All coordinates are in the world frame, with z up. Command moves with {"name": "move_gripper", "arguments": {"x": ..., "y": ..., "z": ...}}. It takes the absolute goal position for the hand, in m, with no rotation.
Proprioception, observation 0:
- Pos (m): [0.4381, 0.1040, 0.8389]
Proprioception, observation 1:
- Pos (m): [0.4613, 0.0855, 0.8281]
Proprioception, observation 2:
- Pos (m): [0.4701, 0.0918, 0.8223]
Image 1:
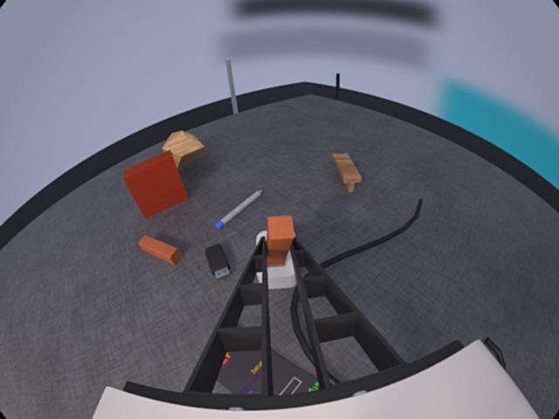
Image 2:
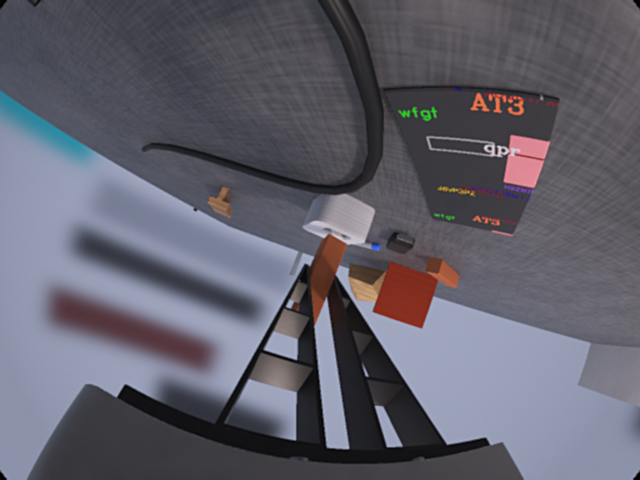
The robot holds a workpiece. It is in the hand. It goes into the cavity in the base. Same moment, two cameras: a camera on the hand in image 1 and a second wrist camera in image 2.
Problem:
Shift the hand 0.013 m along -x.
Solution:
{"name": "move_gripper", "arguments": {"x": 0.4571, "y": 0.0918, "z": 0.8223}}
